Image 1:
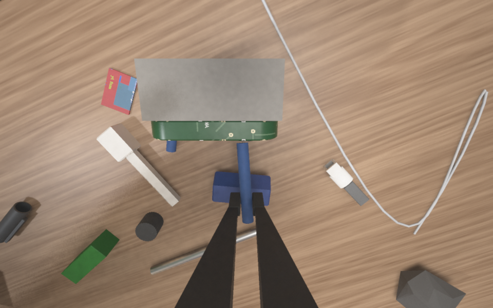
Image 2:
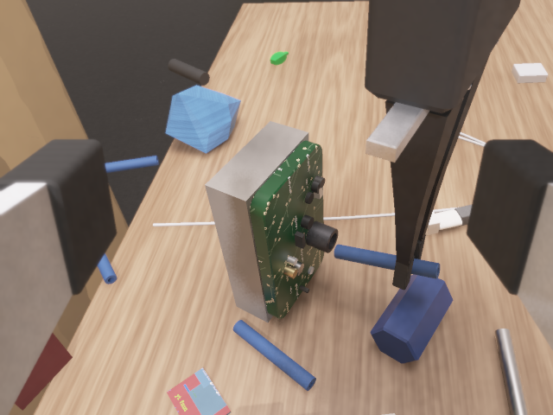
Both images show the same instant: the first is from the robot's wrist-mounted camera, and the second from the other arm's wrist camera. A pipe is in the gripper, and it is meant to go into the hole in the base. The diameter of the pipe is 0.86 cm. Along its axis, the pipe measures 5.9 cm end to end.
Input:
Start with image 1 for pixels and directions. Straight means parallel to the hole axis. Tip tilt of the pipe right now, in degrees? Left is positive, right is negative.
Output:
+4°

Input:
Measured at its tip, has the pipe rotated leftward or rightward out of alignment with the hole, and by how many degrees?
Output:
Leftward, 4°

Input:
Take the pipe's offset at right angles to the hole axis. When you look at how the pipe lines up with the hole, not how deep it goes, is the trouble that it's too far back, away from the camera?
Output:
Yes

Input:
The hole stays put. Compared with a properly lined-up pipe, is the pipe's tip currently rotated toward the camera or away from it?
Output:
The tip is rotated 12° away from the camera.

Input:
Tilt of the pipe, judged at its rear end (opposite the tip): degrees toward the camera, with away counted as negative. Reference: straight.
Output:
12°
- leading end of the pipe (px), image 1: [242, 142]
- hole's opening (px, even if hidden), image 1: [245, 138]
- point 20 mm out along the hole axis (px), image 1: [245, 165]
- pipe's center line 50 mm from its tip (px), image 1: [247, 209]
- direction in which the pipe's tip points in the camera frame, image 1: [-0.07, -0.99, -0.09]
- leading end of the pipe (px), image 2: [337, 251]
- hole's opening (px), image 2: [332, 241]
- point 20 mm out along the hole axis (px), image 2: [363, 253]
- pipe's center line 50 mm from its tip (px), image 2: [421, 267]
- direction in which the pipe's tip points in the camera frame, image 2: [-0.84, -0.13, 0.52]
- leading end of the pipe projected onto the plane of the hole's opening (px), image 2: [330, 248]
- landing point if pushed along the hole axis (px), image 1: [242, 137]

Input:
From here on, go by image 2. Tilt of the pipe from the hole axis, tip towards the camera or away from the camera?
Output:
away

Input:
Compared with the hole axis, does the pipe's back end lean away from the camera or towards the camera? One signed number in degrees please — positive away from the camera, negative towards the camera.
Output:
-7
